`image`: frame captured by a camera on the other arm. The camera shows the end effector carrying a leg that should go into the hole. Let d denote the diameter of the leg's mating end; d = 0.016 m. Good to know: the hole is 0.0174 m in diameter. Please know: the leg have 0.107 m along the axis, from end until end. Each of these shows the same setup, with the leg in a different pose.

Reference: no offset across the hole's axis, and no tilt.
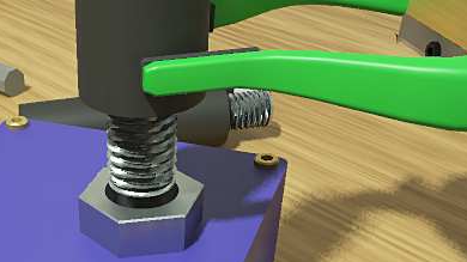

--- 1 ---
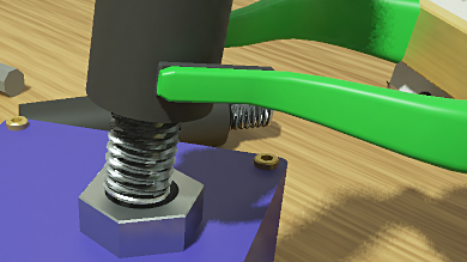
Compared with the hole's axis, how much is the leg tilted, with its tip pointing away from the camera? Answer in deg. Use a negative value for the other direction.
-2.3
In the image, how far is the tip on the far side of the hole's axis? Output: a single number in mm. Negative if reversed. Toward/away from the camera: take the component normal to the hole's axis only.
-2.1
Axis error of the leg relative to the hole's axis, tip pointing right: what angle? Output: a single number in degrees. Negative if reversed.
-7.8
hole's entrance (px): [141, 189]

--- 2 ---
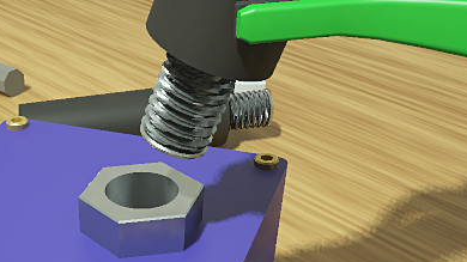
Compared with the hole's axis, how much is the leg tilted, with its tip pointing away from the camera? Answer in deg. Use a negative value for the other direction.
2.6
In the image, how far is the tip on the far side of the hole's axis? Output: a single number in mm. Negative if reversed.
-2.8
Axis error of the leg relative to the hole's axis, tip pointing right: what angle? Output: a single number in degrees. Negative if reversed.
-18.5
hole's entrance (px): [141, 189]

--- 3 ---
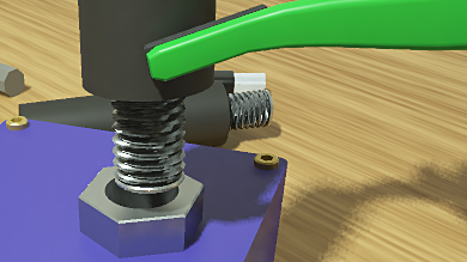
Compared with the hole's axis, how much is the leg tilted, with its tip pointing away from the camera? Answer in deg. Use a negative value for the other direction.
-5.6
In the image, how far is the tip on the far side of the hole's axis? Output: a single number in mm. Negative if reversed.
-5.8
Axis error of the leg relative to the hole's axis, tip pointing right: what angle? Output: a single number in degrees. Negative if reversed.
1.3
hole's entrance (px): [141, 189]

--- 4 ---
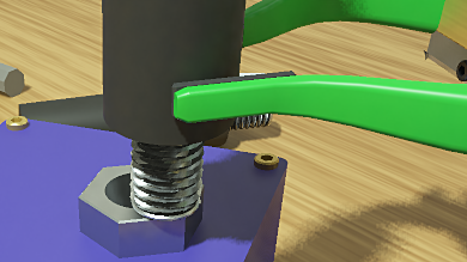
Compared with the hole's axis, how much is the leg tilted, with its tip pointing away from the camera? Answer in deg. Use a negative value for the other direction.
2.4
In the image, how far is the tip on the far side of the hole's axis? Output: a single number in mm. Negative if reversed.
-6.8
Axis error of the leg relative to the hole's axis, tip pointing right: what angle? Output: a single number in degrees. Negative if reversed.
-0.7
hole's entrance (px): [141, 189]

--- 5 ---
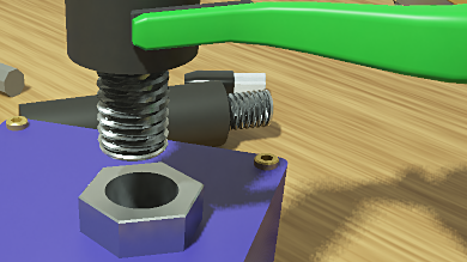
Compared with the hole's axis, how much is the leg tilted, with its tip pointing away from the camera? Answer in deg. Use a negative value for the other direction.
0.0
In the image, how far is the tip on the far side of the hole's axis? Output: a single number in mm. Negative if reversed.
1.5
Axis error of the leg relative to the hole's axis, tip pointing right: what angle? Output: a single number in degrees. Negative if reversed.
0.0
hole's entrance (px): [141, 189]

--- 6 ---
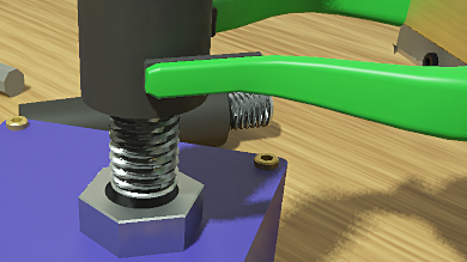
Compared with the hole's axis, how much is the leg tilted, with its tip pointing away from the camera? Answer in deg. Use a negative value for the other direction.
-0.1
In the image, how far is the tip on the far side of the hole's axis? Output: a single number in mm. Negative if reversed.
0.1
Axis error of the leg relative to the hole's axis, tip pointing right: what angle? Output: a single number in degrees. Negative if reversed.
0.0
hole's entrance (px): [141, 189]
